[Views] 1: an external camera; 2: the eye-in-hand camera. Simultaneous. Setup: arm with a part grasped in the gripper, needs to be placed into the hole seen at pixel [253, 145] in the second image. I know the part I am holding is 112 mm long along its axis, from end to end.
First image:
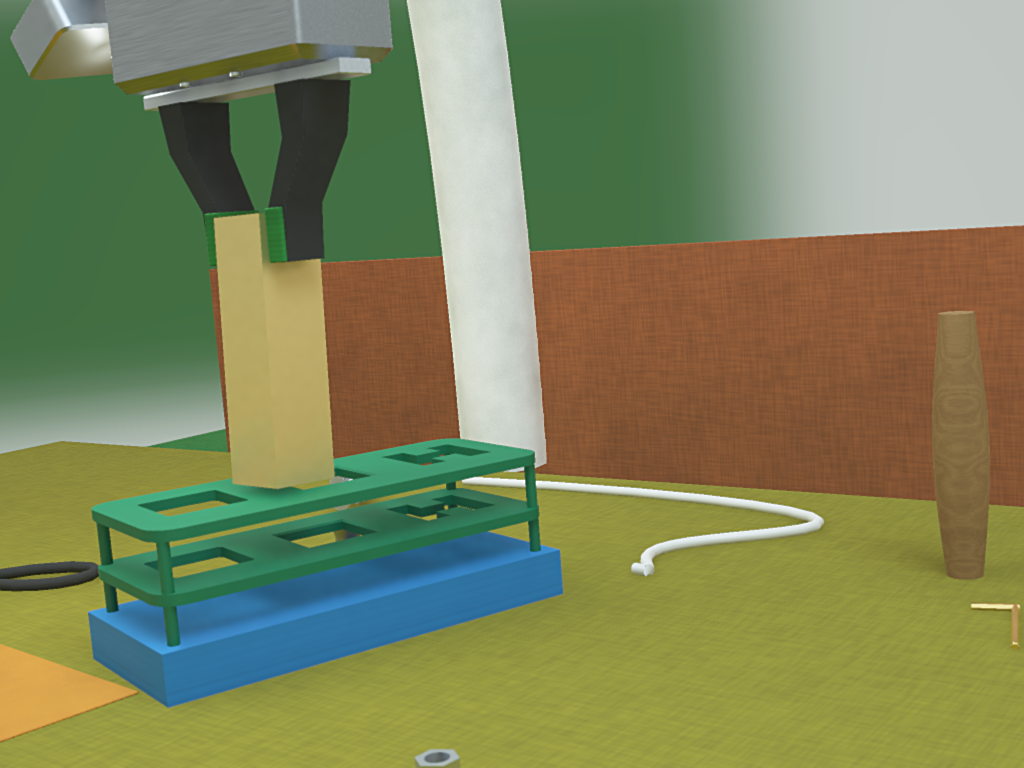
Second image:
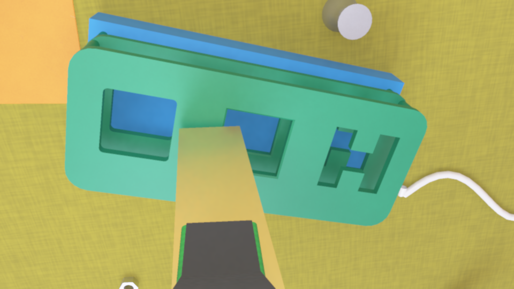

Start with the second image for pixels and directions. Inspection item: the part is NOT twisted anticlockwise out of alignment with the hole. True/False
False
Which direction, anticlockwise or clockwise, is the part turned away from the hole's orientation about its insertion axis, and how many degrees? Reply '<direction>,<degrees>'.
anticlockwise,12
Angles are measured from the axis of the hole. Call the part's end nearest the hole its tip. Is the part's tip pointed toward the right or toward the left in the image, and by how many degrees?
Toward the left, 3°
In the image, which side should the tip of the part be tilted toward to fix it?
Right
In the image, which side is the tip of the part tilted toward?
Left
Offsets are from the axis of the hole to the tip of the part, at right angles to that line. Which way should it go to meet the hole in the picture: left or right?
Right
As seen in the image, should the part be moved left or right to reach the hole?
Right
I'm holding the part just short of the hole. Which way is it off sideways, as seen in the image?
Left.
